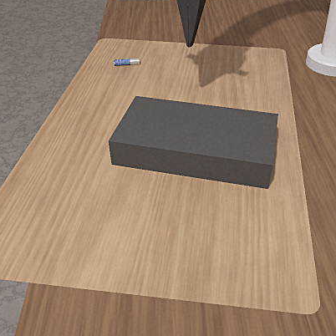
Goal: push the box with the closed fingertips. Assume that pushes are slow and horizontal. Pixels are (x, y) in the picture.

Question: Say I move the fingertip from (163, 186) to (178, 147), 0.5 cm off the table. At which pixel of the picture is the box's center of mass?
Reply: (196, 138)

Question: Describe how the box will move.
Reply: It slides, and turns clockwise by about 20° (seen from above).
